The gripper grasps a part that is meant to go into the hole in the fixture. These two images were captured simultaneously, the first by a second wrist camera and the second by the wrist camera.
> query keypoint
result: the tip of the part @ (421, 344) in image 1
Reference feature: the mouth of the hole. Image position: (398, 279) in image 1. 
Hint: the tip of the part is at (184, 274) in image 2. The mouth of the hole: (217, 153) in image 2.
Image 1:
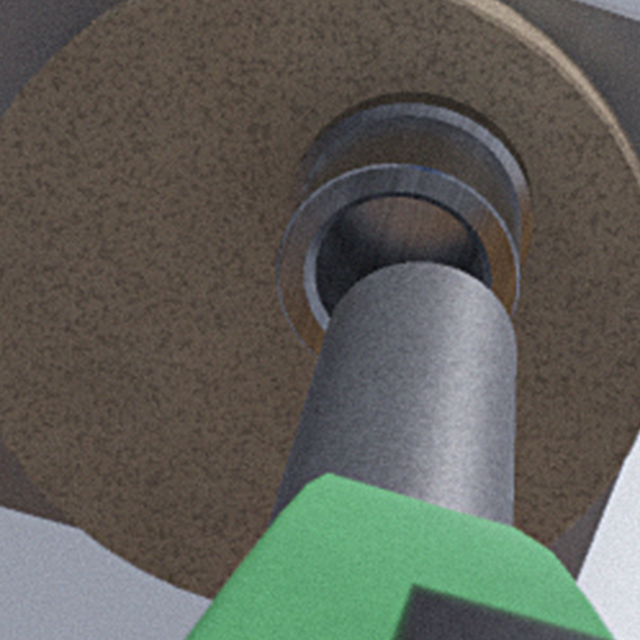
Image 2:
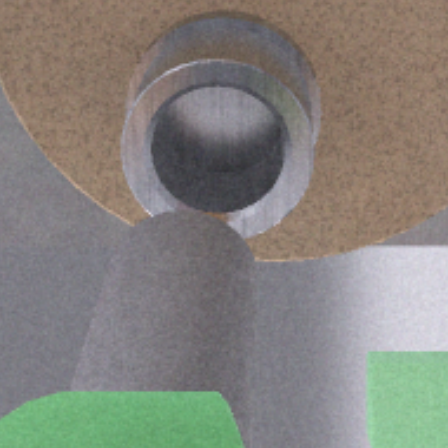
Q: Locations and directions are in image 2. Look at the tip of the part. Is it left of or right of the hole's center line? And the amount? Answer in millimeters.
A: 2.3 mm left

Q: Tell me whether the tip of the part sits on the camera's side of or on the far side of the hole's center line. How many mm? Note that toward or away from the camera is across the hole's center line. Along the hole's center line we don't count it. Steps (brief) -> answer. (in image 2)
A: Image 2: leading end at (184, 274), hole at (217, 153)
Image 1: leading end at (421, 344), hole at (398, 279)
Let g be the gap along the axis, d the offset away from image 2's camera, and s the offset to the right in image 2
s ≈ -2.3 mm
In image 2 it looks 19.9 mm out along the axis: 0.33 g + 0.94 d + 0.01 s = 19.9
In image 1 it looks 7.3 mm out along the axis: 0.39 g - 0.89 d - 0.25 s = 7.3
Solving: g = 36.4 mm, d = 8.4 mm
Answer: 8.4 mm to the far side

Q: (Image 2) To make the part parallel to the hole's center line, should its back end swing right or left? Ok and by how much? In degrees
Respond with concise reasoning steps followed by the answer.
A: Leading end at (184, 274)
30 mm back along its center line: (168, 367)
If it were straight, that would be at (168, 367)
The difference has a component of 0.0 px right
At about 7.34 px/mm, that's 0.0 / 7.34 = 0.0 mm
Its back end leans asin(0.0 / 30) = 0° that way
Answer: 0°
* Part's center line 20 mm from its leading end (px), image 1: (409, 418)
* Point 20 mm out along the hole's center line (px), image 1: (386, 336)
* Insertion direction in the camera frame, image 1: [0.00, -0.32, 0.95]
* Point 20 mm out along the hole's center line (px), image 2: (212, 192)
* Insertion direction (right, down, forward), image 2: [0.00, -0.32, 0.95]
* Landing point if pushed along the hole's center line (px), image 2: (198, 193)
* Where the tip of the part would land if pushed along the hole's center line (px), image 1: (437, 240)
